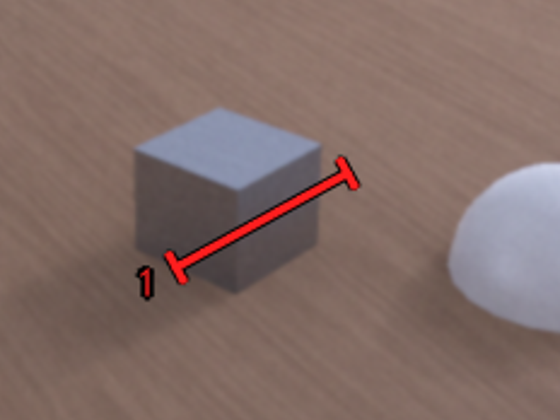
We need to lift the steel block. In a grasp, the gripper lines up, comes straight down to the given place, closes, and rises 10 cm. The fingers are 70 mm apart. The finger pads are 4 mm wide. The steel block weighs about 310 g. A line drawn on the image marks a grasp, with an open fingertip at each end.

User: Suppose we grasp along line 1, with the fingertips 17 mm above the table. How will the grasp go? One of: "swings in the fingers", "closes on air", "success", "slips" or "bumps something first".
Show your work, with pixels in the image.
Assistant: Open fingertips: (176, 267) and (347, 173)
Way in: clear.
The fingers overlap it by 14 mm from their tips.
Width at the pads: 34 mm
Once gripped, the pads press on it head-on.
Weight: about 310 g
Center of mass: (227, 197), 18 mm horizontally from the middle of where it's gripped
The pads can hold that.
Answer: success
